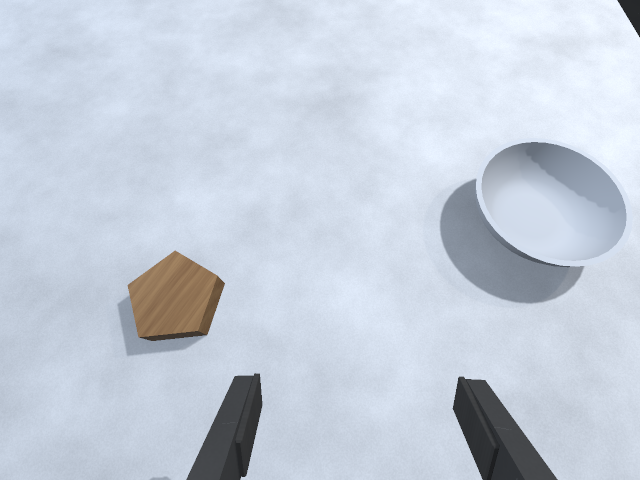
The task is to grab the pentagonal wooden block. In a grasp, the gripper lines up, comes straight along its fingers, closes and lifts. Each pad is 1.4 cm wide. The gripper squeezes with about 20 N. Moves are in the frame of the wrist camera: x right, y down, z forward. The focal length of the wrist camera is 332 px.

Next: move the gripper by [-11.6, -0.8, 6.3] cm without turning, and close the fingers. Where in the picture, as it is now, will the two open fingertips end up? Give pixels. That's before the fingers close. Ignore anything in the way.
[57, 319] and [178, 321]

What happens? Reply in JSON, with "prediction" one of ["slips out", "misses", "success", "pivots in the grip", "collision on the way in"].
{"prediction": "collision on the way in"}

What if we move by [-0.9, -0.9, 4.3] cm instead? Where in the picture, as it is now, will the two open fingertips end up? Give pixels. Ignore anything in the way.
[257, 327] and [395, 329]

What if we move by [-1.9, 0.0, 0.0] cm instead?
[203, 388] and [395, 392]
